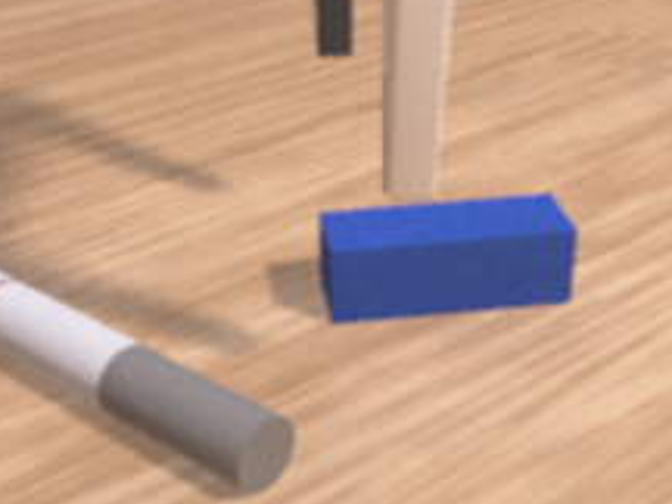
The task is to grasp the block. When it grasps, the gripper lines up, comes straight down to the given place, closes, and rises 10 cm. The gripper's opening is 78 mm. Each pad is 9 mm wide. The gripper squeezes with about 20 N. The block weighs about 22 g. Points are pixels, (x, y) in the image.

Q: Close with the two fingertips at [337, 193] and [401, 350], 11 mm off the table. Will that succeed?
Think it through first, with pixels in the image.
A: Way in: clear.
The fingers overlap it by 8 mm from their tips.
Width at the pads: 20 mm
Once gripped, the pads press on it head-on.
Weight: about 22 g
Center of mass: [443, 257], 20 mm horizontally from the middle of where it's gripped
The pads can hold that.
Answer: Yes.
